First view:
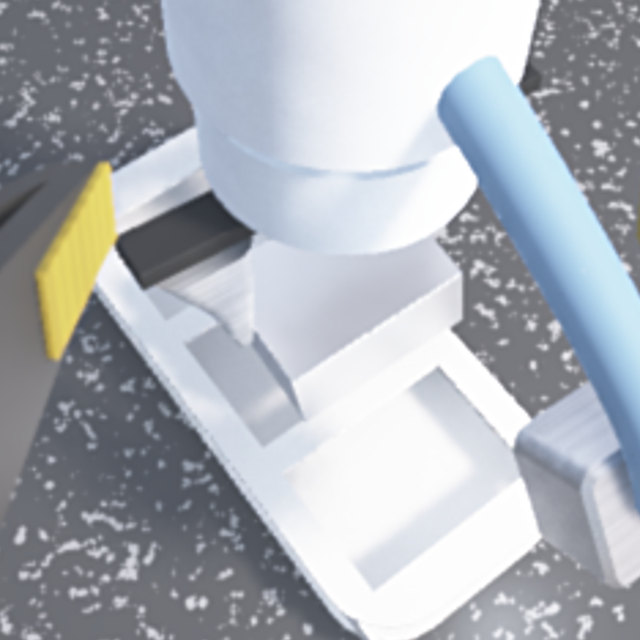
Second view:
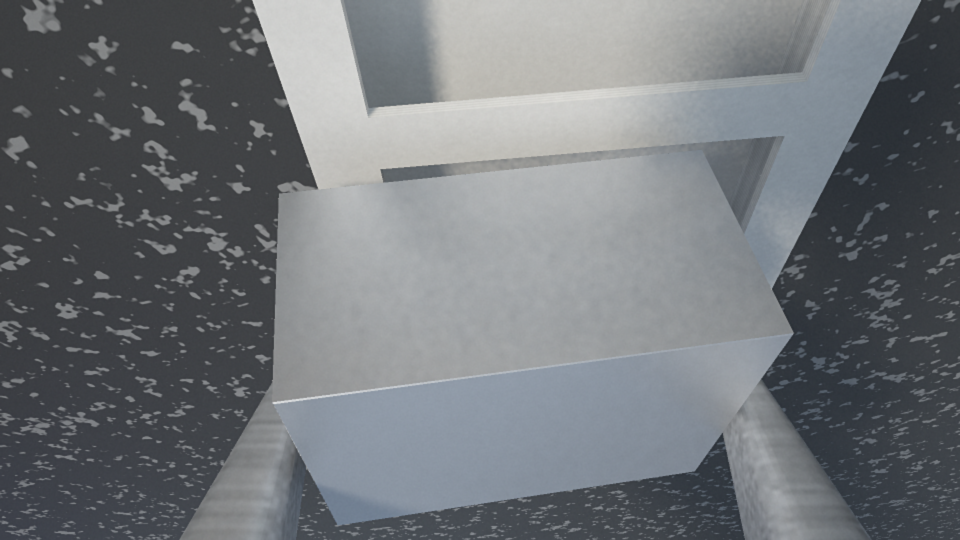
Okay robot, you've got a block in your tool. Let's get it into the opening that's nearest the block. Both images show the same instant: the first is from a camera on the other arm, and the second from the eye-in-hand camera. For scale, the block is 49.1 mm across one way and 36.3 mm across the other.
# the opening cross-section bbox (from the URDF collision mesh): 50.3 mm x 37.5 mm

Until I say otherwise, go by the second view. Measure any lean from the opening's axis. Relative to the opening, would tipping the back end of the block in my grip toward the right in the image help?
No
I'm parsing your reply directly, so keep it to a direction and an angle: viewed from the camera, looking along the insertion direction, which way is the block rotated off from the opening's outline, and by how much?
clockwise 3°
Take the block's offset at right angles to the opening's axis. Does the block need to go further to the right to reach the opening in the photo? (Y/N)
Y
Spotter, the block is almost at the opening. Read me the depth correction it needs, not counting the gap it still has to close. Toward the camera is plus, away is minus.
-5.6 mm
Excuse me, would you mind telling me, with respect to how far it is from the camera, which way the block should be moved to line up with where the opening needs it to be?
Farther from the camera
